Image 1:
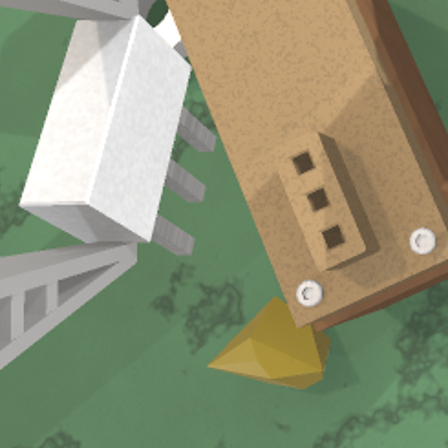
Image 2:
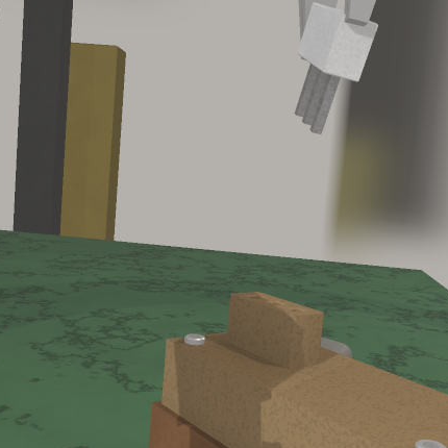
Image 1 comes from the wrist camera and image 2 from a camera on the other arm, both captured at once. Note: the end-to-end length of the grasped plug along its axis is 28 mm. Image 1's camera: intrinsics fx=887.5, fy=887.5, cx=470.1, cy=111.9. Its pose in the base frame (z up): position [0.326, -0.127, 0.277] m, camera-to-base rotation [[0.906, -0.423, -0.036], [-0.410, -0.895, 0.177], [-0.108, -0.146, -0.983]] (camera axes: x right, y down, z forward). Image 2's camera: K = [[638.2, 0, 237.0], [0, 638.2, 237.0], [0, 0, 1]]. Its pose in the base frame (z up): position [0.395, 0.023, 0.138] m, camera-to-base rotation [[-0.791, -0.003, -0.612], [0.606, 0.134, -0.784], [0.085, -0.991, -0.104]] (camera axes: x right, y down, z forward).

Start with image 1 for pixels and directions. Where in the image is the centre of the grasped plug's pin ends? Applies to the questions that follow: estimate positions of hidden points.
(197, 194)
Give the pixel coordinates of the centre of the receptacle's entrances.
(317, 199)
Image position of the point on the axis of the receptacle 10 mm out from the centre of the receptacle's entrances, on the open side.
(302, 197)
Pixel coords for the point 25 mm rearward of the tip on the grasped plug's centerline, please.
(96, 117)
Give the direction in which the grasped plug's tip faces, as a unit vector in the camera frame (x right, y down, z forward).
[0.22, 0.45, 0.86]
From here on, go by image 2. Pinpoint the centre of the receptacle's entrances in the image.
(275, 302)
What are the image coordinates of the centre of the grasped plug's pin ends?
(307, 123)
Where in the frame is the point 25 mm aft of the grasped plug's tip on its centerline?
(339, 25)
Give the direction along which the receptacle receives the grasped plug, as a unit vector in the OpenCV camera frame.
[-0.08, 0.99, 0.10]
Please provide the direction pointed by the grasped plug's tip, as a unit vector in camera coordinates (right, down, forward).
[-0.27, 0.88, 0.38]
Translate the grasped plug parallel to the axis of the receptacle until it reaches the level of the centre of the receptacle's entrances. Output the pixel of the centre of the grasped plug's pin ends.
(290, 302)
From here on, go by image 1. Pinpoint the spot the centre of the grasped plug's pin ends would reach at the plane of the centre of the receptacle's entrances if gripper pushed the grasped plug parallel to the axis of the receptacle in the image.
(294, 207)
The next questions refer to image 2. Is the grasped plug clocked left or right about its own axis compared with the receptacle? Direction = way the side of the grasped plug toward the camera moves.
Left
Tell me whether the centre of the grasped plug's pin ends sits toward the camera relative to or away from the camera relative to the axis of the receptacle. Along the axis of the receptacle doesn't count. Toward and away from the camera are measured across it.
Away
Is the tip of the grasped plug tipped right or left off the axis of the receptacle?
Left
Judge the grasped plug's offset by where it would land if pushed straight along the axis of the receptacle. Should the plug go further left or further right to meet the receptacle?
left
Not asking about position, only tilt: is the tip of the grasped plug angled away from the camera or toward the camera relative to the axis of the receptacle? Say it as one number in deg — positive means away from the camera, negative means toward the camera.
+16
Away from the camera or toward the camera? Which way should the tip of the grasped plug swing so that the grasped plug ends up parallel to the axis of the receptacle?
Toward
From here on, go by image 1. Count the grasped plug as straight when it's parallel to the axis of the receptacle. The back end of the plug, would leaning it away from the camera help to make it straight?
No
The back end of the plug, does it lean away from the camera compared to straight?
Yes
